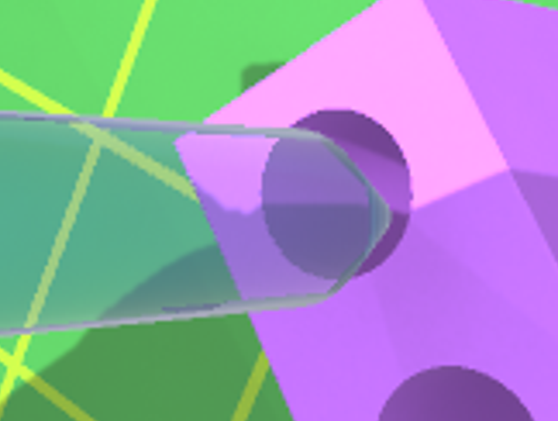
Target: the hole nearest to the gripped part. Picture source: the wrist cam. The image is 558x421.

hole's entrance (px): (333, 194)
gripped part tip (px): (372, 216)
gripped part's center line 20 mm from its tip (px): (254, 218)
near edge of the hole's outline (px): (412, 193)
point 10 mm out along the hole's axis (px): (277, 193)
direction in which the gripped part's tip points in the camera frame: [0.70, 0.00, 0.72]
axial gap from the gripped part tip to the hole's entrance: 0.1 mm
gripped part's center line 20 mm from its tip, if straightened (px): (254, 218)
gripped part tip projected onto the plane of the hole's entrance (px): (372, 216)
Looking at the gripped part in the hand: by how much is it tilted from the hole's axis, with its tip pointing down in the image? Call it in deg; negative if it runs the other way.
0
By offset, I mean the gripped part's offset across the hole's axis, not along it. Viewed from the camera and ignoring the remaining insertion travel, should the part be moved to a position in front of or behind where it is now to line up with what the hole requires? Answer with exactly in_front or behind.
behind
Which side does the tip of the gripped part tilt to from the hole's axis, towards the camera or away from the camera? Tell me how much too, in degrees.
0°
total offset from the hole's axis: 4.8 mm
